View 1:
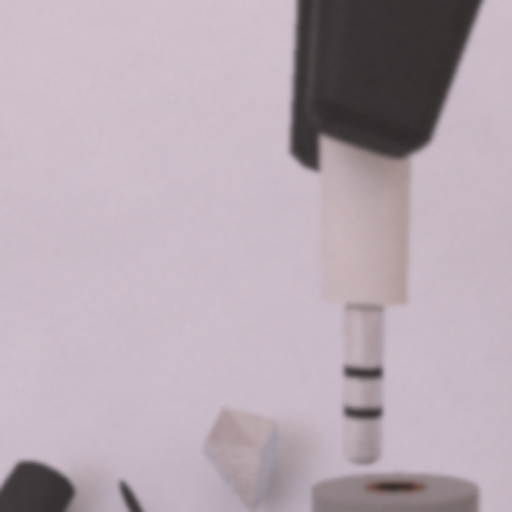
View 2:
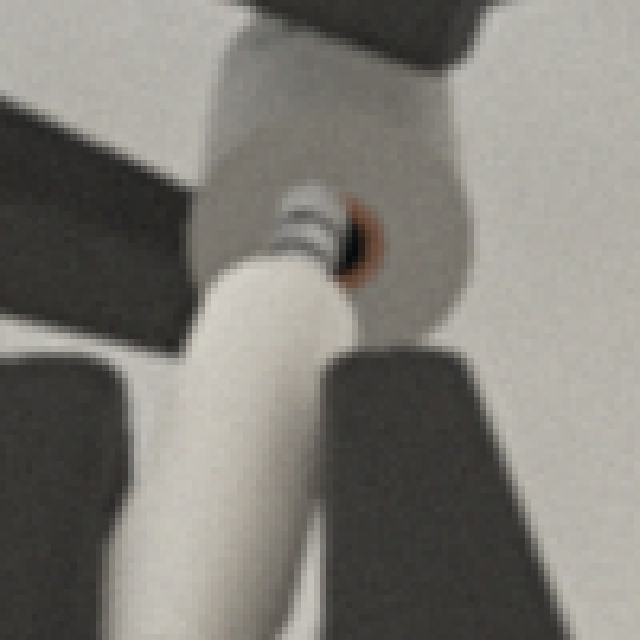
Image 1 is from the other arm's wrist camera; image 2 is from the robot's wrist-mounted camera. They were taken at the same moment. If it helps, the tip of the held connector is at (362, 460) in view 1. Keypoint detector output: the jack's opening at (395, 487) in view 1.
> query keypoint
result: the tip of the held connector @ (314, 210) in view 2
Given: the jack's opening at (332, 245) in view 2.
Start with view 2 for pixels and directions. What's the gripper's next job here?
Swing the held connector's tail end 6° to the right, pivoting on its tip. Move the held connector 1.0 mm to the right and 3.2 mm further from the camera. Then push it straight in.
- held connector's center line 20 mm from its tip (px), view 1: (365, 226)
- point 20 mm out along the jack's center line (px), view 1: (393, 263)
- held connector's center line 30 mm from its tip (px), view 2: (223, 509)
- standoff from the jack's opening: 2.8 mm
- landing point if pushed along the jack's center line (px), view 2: (315, 190)
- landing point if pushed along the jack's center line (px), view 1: (363, 490)
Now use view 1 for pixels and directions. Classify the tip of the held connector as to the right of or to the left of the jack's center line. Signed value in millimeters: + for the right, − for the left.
-3.0
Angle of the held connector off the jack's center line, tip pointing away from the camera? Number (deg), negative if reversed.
6
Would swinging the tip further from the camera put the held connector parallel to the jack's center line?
no
